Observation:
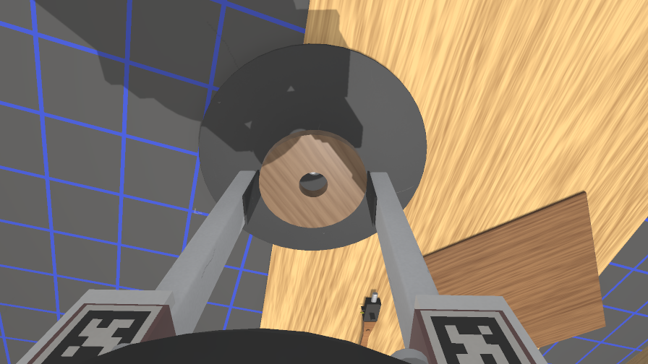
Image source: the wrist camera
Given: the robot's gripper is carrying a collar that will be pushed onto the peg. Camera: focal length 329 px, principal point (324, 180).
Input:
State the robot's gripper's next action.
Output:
It's lined up and straight, so push it straight on.
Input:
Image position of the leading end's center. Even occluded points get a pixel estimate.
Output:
(313, 178)
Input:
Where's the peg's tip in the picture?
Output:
(314, 168)
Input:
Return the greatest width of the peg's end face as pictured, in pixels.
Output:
12
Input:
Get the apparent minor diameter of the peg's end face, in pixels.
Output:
11
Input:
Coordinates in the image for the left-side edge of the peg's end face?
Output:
(308, 169)
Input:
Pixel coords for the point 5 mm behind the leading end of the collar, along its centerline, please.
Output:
(313, 184)
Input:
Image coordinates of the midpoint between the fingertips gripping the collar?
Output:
(313, 183)
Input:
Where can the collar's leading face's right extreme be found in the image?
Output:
(364, 176)
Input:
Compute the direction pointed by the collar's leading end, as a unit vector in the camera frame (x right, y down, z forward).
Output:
[-0.05, -0.50, 0.87]
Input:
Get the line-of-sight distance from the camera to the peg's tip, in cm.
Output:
15.7 cm
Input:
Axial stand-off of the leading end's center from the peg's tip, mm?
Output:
8.8 mm
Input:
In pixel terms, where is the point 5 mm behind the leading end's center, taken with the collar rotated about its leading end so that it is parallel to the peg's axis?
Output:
(313, 184)
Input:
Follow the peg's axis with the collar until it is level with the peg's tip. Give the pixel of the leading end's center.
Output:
(312, 169)
